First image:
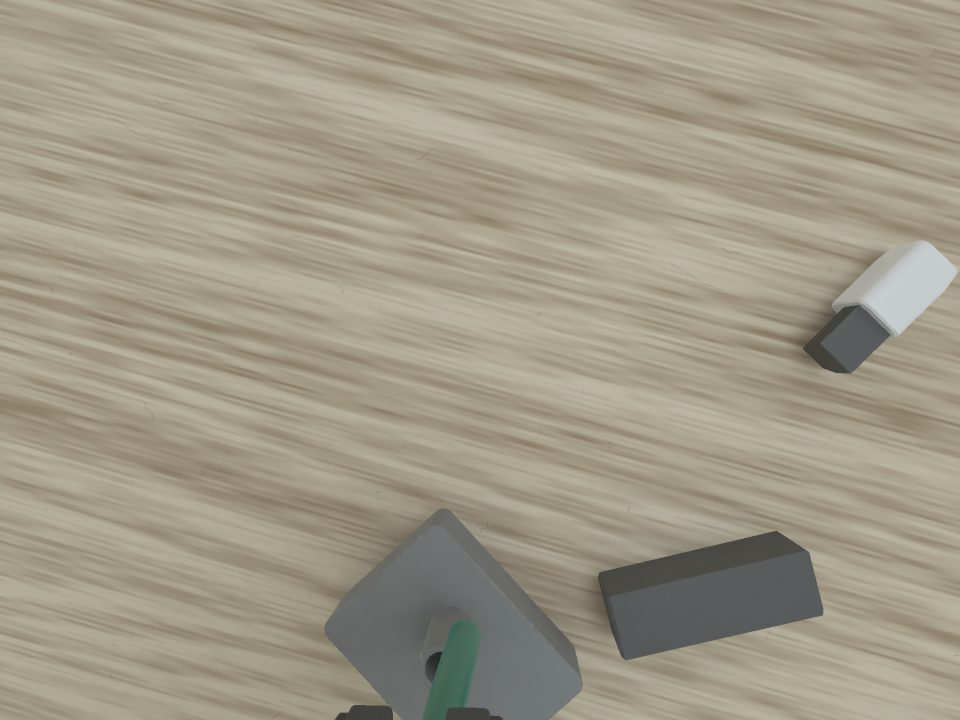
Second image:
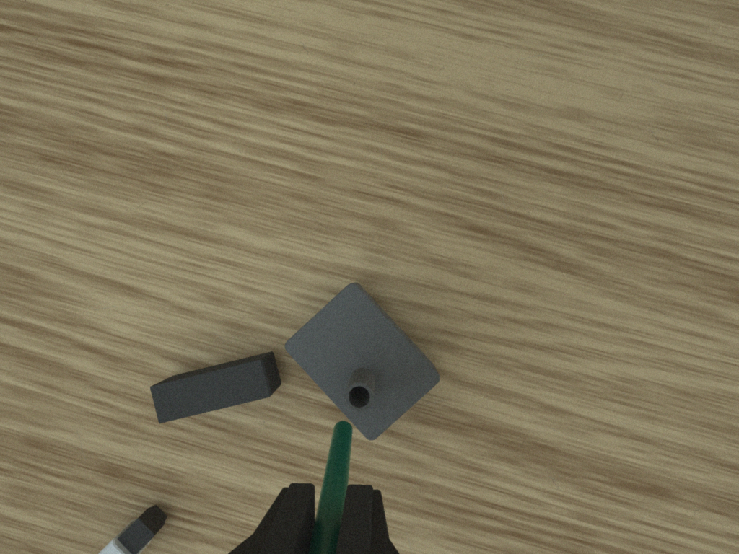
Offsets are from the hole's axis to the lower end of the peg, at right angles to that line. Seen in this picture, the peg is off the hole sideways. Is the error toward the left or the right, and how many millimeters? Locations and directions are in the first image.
Toward the right, 4 mm
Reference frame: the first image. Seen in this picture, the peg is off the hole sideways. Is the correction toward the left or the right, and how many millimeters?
Toward the left, 4 mm
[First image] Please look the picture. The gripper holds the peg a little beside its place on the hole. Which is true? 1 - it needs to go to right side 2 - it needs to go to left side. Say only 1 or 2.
2
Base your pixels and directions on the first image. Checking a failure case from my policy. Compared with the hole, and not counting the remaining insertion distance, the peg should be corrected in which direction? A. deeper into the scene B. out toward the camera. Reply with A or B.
A
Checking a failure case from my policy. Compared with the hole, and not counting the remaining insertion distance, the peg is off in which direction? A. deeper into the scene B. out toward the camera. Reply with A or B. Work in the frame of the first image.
B
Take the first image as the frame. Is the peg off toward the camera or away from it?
toward
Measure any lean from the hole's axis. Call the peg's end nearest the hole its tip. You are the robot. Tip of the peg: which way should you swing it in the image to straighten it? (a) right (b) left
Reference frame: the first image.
b
